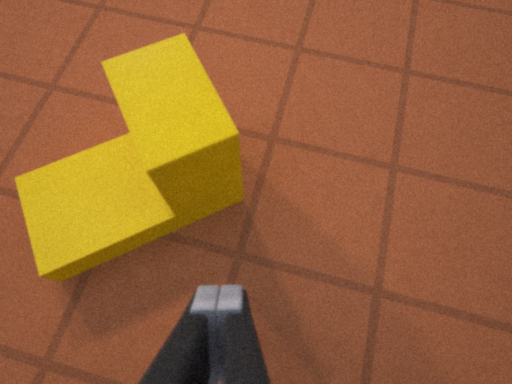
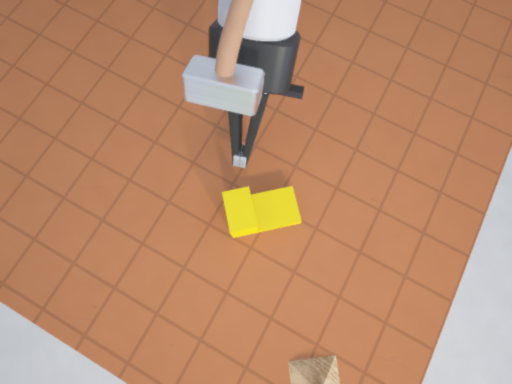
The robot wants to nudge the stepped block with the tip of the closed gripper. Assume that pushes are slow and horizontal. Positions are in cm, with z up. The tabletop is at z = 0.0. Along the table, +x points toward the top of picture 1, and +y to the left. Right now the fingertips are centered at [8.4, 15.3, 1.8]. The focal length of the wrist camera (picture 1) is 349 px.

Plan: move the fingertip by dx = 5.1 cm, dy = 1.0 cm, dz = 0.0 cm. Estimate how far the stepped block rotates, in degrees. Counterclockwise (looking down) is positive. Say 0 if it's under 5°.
24

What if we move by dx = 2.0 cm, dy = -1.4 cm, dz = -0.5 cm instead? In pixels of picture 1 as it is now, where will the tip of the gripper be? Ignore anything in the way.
[264, 260]

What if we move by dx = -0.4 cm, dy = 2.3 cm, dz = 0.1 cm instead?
[145, 331]

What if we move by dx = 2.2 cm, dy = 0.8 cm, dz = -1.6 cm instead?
[207, 259]

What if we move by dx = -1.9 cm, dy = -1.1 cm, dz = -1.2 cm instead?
[256, 382]
